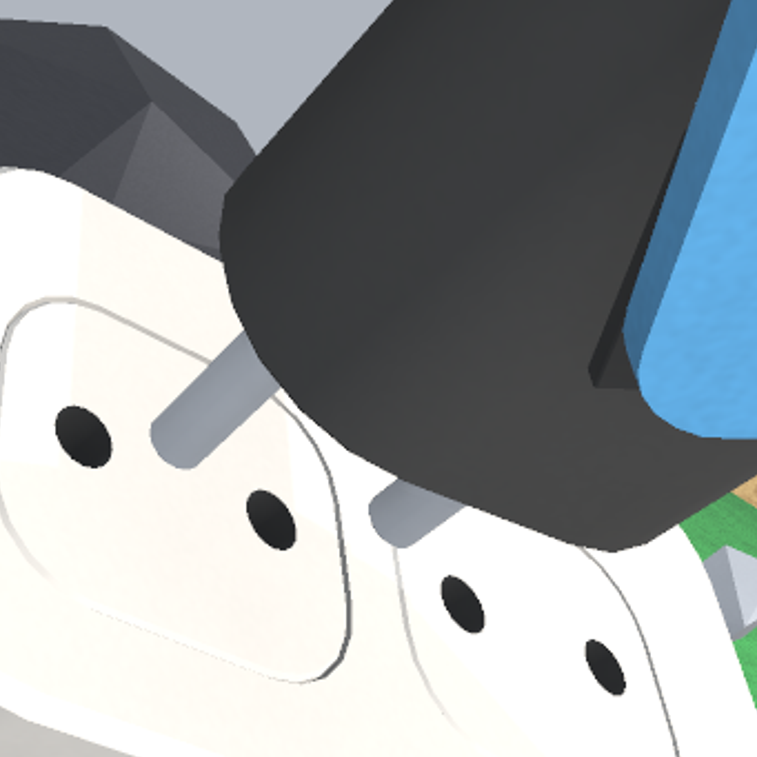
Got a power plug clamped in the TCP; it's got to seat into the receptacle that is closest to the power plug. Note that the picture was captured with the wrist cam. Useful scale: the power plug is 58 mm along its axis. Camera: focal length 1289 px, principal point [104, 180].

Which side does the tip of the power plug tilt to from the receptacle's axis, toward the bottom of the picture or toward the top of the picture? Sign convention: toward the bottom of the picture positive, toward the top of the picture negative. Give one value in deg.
4

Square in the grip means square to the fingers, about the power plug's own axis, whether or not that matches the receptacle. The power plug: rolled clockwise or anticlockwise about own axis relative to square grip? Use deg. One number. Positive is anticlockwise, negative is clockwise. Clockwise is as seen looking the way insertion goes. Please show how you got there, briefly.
Across its tip, its midline runs from [147, 436] to [410, 532]
Square in the fingers, that would run from [147, 436] to [410, 532]
So it's rolled about 0°
=> 0

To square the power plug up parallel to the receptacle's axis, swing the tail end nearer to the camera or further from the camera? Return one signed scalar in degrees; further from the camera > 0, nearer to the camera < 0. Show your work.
Tip at [283, 486]
30 mm back along its center line: [575, 238]
If it were straight, that would be at [610, 255]
The difference has a component of 13.3 px nearer to the camera
At about 6.08 px/mm, that's 13.3 / 6.08 = 2.2 mm
Its tail end leans asin(2.2 / 30) = 4° that way, so its tip points further from the camera
=> 4

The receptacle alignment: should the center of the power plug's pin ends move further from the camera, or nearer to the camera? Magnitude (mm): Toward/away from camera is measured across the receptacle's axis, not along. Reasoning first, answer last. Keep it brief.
Tip at [283, 486], receptacle at [181, 479]
Gap along the axis ≈ 10.6 mm
Pushed straight in, it lands at [194, 549]
Its miss has a component of 28.8 px nearer to the camera
Scale that way ≈ 8.33 px/mm
Offset = 28.8 / 8.33 = 3.5 mm
=> 3.5 mm further

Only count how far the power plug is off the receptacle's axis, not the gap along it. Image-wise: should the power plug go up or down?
Up
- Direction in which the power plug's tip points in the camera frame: [-0.49, 0.63, 0.60]
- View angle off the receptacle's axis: 50°
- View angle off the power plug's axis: 49°
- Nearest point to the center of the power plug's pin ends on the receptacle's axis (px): [265, 414]
